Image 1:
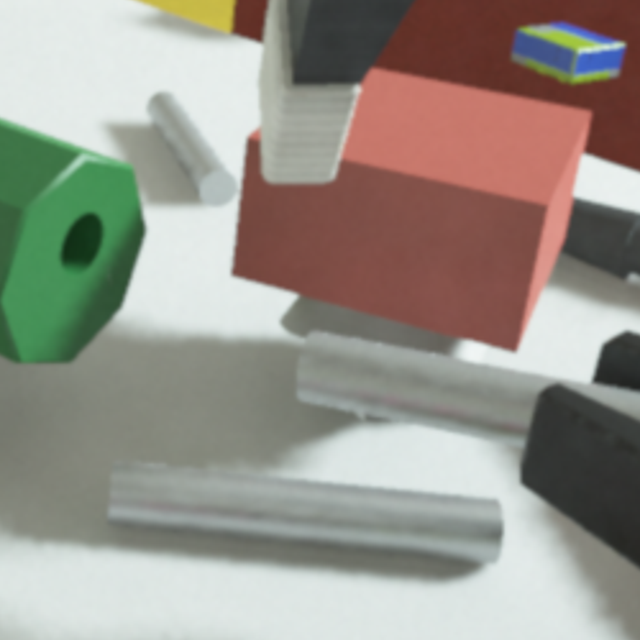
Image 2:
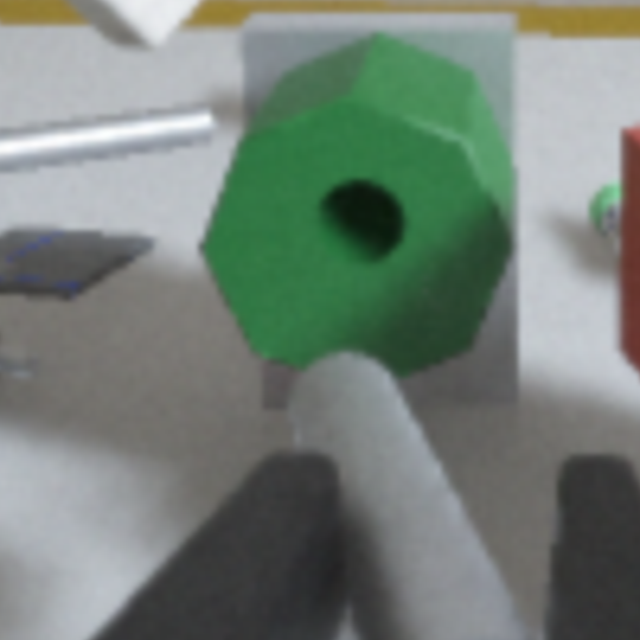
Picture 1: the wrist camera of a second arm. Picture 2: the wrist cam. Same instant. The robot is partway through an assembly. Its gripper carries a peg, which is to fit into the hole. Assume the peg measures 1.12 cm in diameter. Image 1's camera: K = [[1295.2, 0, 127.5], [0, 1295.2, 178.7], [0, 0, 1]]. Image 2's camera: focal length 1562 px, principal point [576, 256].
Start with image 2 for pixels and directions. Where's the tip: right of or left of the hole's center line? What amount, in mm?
Right, 3.6 mm
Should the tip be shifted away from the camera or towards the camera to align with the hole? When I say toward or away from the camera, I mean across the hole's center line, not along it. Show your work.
Image 2: tip at [343, 405], hole at [360, 222]
Image 1: tip at [307, 365], hole at [82, 244]
Let g be the gap along the axis, d the offset away from image 2's camera, and s the offset to the right in image 2
s ≈ 3.6 mm
In image 2 it looks 18.6 mm out along the axis: 0.3 g + 0.95 d - 0.03 s = 18.6
In image 1 it looks 40.5 mm out along the axis: 0.83 g + 0.15 d + 0.55 s = 40.5
Solving: g = 45.4 mm, d = 5.3 mm
Final answer: Towards
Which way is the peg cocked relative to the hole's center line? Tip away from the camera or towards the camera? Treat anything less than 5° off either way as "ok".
Away
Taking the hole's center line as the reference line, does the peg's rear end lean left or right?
Right
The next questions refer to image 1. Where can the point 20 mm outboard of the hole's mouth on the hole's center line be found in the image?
[173, 282]
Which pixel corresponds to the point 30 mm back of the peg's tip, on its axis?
[500, 404]
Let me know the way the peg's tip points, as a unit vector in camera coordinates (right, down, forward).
[-0.90, -0.13, 0.41]
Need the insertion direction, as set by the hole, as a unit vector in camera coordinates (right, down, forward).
[-0.78, -0.29, 0.55]
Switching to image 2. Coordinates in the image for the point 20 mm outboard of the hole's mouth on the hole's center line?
[345, 271]
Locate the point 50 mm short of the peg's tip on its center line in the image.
[428, 608]
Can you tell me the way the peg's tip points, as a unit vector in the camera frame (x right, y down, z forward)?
[-0.26, -0.20, 0.94]
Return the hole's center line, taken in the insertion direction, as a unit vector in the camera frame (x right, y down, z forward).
[-0.04, -0.31, 0.95]
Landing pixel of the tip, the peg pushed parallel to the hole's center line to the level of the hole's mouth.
[377, 266]
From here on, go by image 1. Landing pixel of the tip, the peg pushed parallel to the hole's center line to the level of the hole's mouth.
[87, 270]
